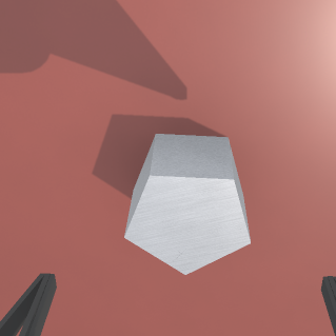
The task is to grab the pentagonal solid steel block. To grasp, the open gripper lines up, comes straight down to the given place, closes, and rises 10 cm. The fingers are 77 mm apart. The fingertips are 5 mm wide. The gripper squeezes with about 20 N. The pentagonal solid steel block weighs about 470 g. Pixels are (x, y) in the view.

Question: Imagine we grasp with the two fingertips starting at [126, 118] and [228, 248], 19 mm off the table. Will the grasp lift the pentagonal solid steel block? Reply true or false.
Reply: true
